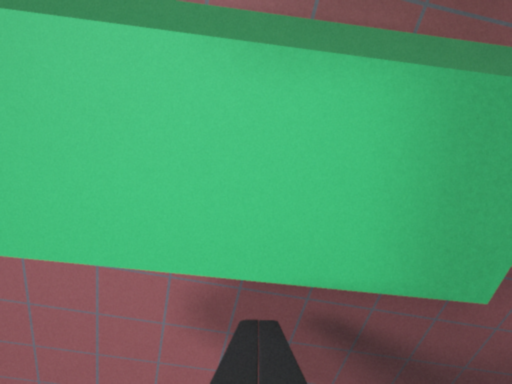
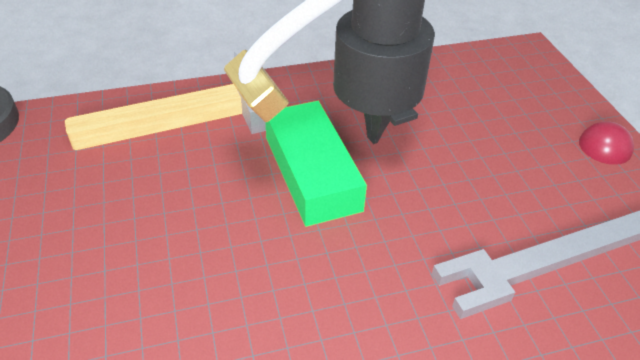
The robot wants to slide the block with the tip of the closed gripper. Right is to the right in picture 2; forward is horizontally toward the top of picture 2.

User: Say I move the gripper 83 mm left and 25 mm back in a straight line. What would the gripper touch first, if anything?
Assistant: The block
